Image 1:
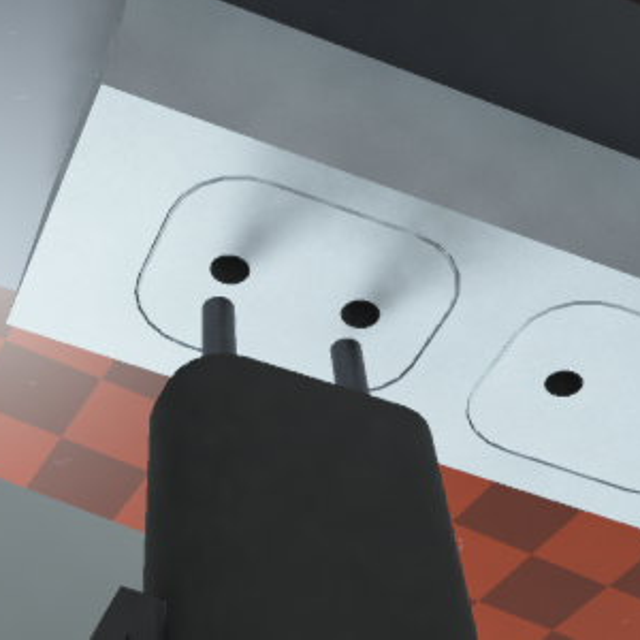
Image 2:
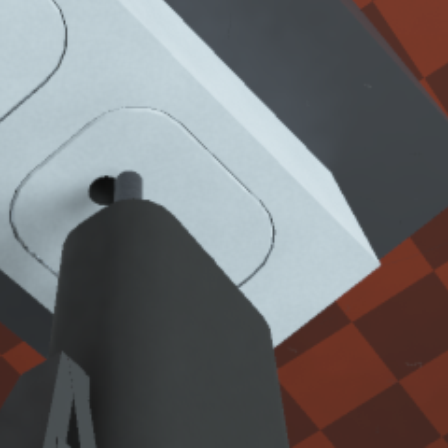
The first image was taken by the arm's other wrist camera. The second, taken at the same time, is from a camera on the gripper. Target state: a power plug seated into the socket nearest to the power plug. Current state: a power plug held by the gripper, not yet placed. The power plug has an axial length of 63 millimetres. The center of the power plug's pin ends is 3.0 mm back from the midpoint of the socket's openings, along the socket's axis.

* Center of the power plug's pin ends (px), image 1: (282, 327)
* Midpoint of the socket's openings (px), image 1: (295, 292)
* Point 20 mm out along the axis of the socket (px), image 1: (288, 409)
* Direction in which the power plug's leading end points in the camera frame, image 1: [-0.06, -0.50, 0.86]
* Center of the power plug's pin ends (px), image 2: (166, 222)
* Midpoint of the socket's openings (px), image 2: (144, 226)
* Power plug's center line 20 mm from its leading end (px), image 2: (168, 307)
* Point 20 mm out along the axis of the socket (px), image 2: (162, 309)
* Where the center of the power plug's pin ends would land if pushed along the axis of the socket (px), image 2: (163, 212)
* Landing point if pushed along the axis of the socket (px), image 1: (283, 311)

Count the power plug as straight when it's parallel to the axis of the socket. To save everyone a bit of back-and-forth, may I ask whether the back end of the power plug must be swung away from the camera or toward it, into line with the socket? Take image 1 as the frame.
Away

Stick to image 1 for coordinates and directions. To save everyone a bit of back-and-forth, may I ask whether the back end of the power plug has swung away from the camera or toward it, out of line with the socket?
Toward

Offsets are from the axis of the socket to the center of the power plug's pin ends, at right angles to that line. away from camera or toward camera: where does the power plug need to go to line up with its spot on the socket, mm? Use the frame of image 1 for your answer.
toward camera, 3.7 mm

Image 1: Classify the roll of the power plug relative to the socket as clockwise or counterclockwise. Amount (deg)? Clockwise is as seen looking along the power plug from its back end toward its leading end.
3° clockwise

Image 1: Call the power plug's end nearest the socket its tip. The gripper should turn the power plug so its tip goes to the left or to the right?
So the tip goes to the right.

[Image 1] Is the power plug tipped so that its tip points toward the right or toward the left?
Its tip points toward the left.
